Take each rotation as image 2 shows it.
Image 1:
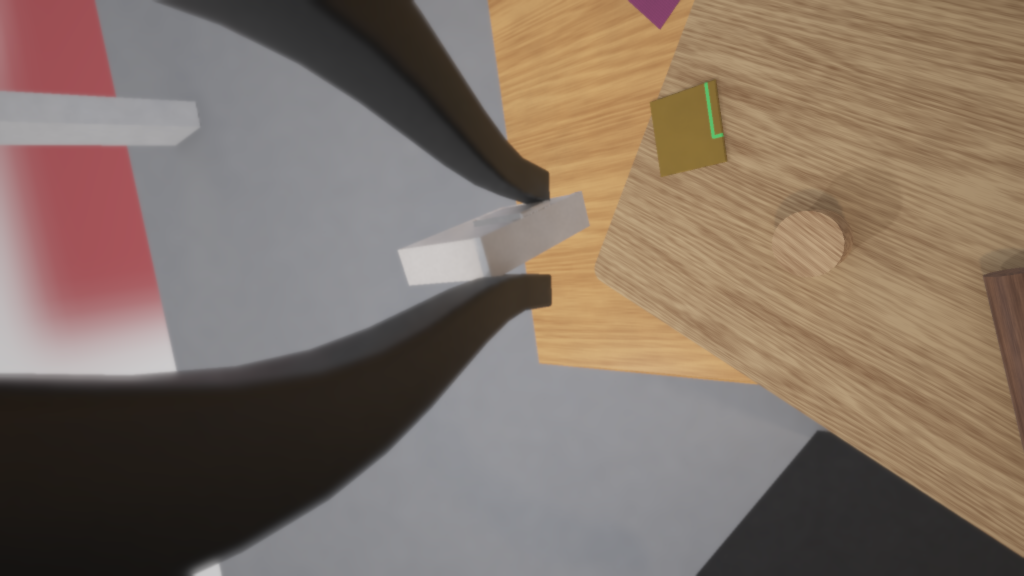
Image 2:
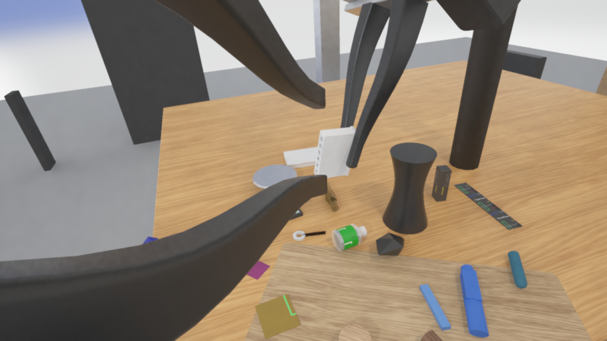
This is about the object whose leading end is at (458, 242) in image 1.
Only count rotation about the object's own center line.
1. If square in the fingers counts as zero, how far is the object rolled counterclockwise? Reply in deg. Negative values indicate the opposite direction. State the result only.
-19
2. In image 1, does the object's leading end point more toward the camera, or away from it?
away
